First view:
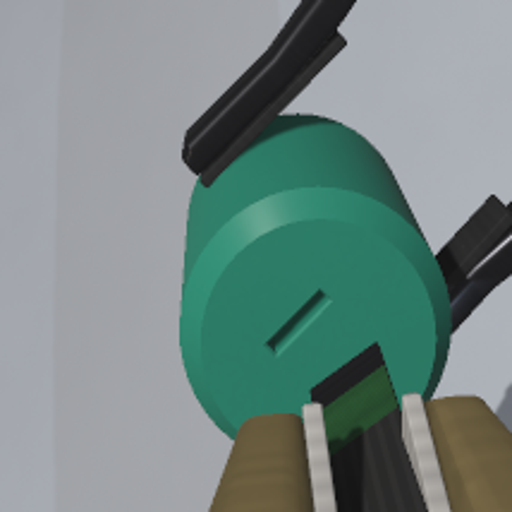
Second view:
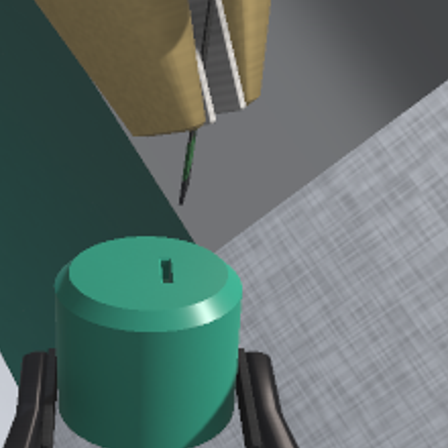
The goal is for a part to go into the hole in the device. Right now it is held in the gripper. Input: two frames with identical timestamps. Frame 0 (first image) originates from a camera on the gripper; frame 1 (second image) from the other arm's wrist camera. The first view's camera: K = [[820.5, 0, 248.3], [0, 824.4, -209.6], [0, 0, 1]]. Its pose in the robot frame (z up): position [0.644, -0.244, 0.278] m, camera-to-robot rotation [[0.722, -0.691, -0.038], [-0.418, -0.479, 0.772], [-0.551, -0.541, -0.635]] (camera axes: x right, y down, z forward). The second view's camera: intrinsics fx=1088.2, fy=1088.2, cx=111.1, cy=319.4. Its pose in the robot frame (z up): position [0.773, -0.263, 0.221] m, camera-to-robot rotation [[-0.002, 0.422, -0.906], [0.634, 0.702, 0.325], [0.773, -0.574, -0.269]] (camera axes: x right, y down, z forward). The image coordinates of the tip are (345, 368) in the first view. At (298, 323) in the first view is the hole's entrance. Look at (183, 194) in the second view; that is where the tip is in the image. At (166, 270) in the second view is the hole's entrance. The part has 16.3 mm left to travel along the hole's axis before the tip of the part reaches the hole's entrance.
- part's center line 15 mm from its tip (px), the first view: (371, 478)
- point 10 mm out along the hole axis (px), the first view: (308, 384)
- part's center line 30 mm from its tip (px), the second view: (211, 3)
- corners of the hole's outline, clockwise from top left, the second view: (160, 258), (169, 258), (171, 281), (162, 281)
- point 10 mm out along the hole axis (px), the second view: (167, 215)
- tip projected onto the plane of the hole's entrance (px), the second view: (180, 286)
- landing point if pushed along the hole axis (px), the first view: (322, 271)
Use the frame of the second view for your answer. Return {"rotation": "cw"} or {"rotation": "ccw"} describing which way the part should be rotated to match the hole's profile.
{"rotation": "ccw"}
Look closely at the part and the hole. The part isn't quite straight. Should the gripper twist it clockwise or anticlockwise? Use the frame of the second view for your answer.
anticlockwise
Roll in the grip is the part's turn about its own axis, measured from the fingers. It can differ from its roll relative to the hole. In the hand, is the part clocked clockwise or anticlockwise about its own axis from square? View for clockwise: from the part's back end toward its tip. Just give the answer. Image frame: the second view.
anticlockwise
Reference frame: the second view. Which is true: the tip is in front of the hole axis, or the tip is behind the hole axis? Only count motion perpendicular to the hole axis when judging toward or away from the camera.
in front
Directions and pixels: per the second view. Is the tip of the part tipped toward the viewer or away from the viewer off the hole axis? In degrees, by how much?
away, 3 degrees
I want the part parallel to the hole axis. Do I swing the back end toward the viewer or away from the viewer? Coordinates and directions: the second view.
away
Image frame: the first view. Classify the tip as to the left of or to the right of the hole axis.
right
